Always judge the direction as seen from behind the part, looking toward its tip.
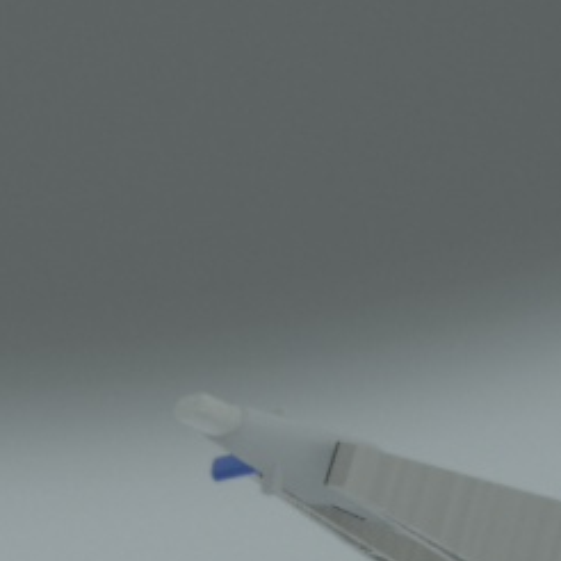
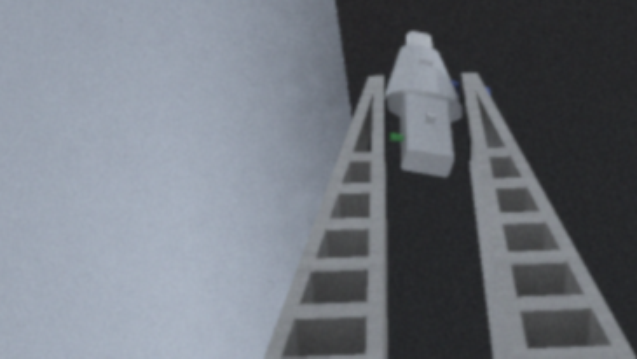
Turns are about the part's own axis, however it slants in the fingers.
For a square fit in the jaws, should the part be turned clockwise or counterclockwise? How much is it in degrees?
Counterclockwise, 15.4 degrees
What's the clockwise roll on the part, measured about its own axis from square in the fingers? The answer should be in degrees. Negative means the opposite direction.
+15.4
